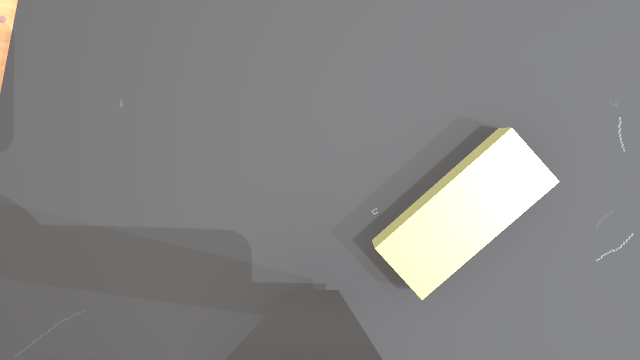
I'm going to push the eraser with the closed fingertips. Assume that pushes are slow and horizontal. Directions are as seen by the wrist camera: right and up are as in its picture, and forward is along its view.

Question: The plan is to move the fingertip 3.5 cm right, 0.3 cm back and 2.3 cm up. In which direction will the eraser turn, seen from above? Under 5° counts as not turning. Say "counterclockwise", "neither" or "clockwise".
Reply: neither
